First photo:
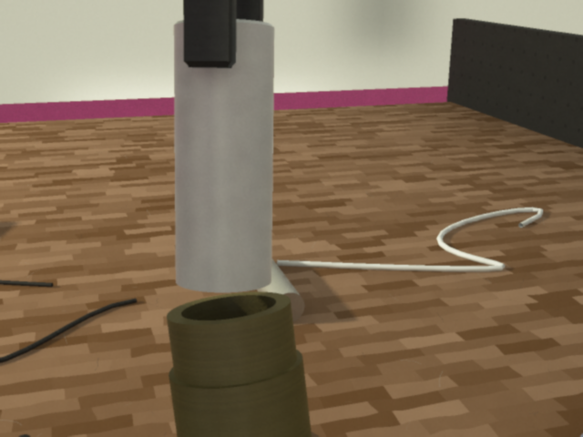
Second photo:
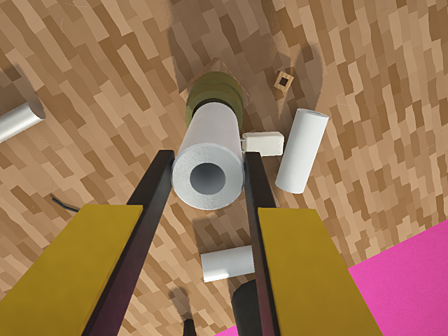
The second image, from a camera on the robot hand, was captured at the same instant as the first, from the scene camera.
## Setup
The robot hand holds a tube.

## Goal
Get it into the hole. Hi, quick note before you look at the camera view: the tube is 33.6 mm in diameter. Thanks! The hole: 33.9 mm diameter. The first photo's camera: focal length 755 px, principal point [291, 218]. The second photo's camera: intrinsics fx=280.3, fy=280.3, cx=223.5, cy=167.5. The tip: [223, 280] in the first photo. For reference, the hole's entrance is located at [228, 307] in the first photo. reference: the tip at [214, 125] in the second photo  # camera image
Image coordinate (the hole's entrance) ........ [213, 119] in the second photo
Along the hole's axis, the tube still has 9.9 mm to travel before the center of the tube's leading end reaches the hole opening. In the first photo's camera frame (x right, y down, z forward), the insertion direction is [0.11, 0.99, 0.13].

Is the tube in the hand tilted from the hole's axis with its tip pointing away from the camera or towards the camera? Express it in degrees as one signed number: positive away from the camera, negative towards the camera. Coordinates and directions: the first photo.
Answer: 2.3
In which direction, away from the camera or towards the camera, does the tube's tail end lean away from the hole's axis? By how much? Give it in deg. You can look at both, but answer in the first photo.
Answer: Towards, 2.3°
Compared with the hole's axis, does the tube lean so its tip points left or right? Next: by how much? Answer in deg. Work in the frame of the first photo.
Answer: Left, 7.1°
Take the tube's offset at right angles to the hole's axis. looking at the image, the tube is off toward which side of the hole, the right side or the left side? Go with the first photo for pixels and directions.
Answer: the left side
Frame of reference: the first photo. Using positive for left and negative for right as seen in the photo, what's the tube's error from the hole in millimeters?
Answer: +0.6 mm
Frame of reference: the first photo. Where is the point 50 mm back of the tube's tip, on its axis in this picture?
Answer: [224, 138]
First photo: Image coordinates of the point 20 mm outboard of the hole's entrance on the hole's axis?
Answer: [221, 251]
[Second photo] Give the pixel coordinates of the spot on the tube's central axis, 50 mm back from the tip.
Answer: [211, 149]
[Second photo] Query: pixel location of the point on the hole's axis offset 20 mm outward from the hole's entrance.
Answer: [212, 130]
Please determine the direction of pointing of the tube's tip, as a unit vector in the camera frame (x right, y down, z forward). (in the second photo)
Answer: [0.01, -0.41, 0.91]
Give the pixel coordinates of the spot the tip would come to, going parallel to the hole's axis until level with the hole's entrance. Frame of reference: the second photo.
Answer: [215, 120]
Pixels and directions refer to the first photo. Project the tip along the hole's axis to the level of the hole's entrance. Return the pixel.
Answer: [227, 307]
